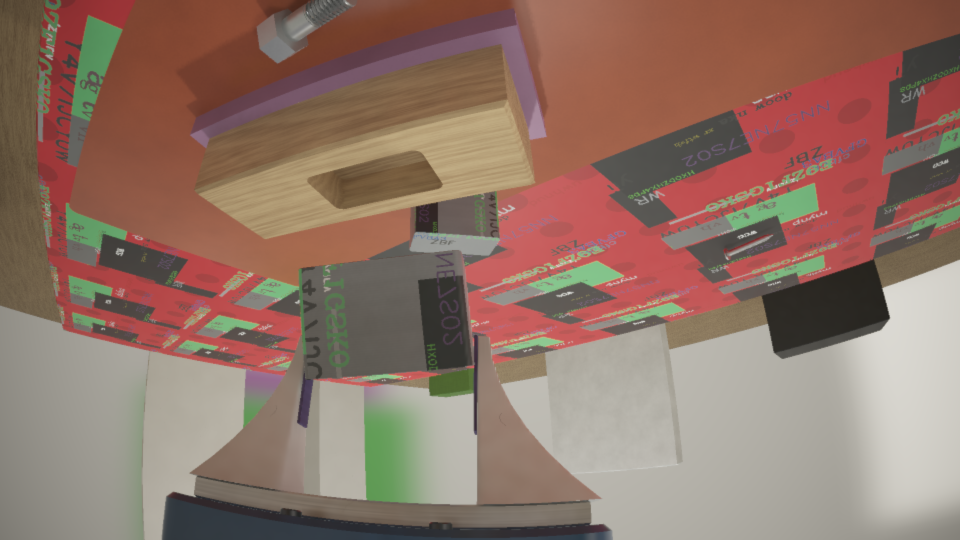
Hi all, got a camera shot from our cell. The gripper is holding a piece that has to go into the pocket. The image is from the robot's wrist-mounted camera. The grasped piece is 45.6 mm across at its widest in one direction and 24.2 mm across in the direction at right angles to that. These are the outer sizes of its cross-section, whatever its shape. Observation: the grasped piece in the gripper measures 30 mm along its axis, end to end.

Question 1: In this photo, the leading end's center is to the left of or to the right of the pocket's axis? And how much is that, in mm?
5 mm right
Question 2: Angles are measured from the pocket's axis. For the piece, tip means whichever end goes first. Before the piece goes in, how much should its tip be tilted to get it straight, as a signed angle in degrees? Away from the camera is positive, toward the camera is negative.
+11°
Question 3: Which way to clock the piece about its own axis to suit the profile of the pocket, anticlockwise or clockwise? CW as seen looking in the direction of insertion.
anticlockwise
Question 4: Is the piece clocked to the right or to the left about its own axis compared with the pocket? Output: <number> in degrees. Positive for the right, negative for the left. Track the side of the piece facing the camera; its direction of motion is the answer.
14
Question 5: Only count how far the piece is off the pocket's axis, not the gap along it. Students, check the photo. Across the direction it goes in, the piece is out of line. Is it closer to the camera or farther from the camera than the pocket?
Closer
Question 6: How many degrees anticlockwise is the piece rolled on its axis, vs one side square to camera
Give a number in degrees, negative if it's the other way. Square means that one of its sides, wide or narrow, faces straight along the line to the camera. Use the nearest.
12
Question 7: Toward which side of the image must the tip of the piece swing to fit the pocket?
Right
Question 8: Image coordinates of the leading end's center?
[384, 267]
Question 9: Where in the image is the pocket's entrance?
[374, 182]
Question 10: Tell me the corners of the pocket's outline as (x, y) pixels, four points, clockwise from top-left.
[303, 178], [419, 148], [445, 187], [338, 210]
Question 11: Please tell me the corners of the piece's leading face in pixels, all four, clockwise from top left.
[295, 268], [461, 249], [465, 266], [324, 281]
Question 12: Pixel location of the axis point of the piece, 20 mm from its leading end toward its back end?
[390, 336]
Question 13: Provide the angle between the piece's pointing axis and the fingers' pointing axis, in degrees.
23
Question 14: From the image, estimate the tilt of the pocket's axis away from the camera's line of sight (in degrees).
57
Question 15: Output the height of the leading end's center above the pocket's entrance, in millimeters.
46
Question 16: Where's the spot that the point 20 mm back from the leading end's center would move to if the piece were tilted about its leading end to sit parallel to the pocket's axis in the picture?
[383, 335]
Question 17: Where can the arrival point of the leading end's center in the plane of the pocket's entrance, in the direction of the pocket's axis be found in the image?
[391, 141]
